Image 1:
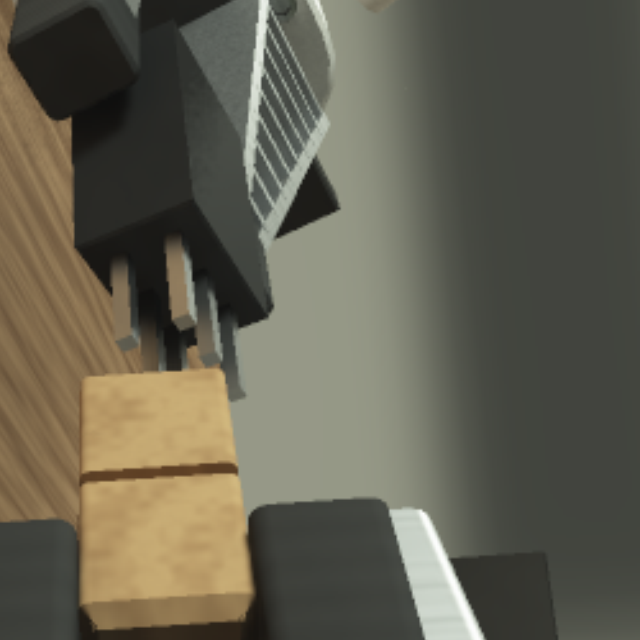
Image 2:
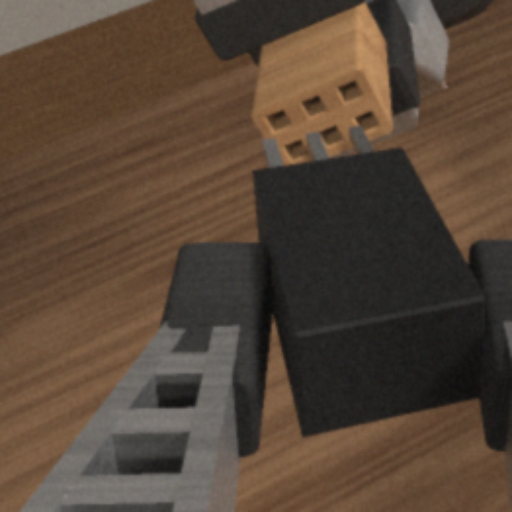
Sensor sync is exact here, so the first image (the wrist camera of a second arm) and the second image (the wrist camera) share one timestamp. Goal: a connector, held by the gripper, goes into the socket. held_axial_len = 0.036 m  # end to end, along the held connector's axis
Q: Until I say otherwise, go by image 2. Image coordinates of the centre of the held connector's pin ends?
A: (313, 157)

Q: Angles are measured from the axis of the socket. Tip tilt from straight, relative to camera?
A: 6° away from the camera.

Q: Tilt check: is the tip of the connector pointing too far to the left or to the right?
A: left

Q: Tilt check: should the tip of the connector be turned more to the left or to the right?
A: right

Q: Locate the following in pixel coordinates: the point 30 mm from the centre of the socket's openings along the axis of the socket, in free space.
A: (317, 288)

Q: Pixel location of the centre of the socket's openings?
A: (322, 122)

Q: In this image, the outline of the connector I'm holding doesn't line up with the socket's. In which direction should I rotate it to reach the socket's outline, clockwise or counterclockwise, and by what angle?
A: Counterclockwise, 24°.

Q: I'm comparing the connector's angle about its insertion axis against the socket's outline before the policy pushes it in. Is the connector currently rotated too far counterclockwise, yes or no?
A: No.

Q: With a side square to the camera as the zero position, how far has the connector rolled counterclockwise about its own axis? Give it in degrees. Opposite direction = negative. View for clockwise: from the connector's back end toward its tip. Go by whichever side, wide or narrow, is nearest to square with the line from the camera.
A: -15

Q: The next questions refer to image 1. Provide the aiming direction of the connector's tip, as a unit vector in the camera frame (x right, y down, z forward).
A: [0.06, 0.74, -0.67]

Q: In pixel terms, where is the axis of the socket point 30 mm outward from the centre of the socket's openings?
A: (144, 257)

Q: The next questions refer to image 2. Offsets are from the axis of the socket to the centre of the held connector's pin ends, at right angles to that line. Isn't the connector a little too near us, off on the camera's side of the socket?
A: Yes

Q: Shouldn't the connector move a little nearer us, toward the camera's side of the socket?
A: No

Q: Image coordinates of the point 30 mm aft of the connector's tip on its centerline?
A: (376, 321)

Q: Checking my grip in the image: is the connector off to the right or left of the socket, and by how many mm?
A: Left, 1.0 mm

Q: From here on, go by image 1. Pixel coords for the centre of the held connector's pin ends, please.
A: (182, 369)

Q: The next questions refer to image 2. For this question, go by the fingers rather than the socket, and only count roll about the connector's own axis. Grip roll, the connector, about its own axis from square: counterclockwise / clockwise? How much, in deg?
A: counterclockwise, 2 deg

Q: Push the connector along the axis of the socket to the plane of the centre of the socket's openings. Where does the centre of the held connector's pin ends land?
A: (315, 106)

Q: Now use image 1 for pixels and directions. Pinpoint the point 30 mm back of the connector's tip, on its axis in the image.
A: (161, 140)

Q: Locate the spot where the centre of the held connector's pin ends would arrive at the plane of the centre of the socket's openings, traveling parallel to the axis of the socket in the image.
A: (191, 451)

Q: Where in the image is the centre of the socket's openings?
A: (157, 456)
